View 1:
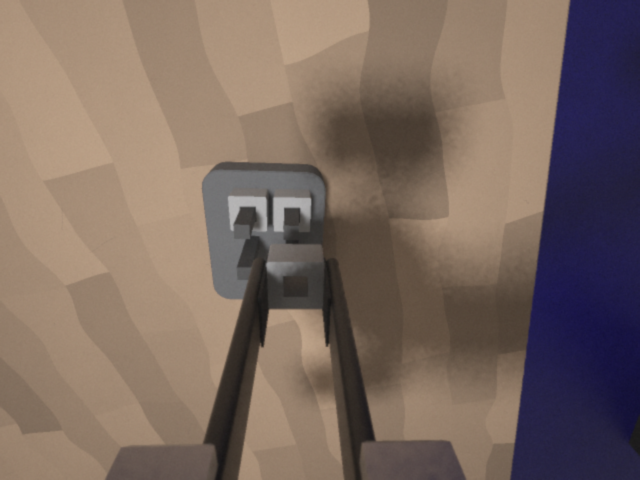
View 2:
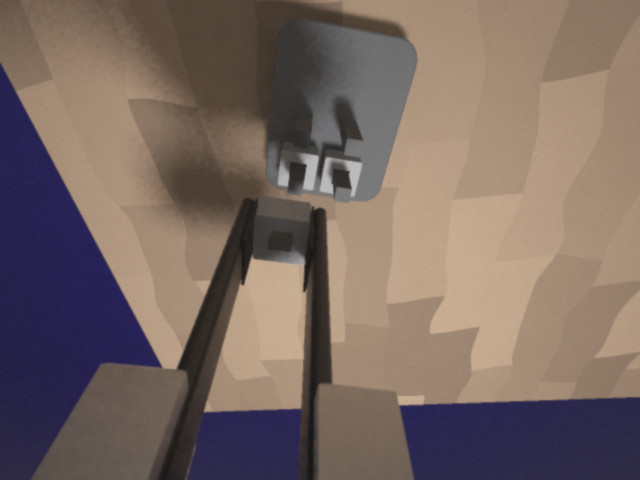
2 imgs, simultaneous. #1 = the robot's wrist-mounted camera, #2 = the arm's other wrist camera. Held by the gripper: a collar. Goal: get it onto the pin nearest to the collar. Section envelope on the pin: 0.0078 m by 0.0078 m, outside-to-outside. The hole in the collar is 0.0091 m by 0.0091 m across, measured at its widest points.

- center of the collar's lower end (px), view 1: (296, 266)
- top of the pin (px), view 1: (291, 232)
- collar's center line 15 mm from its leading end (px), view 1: (295, 286)
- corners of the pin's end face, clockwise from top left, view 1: (283, 225), (299, 225), (298, 240), (283, 239)
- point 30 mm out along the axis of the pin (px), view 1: (289, 263)
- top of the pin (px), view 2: (295, 187)
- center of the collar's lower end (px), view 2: (283, 220)
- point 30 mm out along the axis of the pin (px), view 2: (291, 216)
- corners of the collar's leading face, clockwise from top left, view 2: (260, 195), (311, 202), (304, 243), (258, 237)
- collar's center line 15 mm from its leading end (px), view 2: (280, 241)
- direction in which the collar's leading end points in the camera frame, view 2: [0.01, -0.59, 0.81]
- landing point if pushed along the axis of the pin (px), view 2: (289, 187)
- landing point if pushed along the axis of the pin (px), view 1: (296, 232)

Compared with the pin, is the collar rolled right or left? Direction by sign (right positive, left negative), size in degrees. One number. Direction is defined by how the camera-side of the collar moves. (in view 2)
-0.9

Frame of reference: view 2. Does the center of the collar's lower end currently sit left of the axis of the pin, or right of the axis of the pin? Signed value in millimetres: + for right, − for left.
-2.8

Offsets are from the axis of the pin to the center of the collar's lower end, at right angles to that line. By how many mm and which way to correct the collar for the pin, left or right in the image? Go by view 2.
2.8 mm right

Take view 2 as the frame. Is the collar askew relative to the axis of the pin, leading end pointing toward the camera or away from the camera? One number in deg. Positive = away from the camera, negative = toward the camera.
-2.0

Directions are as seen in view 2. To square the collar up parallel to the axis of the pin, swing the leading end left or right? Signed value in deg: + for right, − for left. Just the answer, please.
0.4
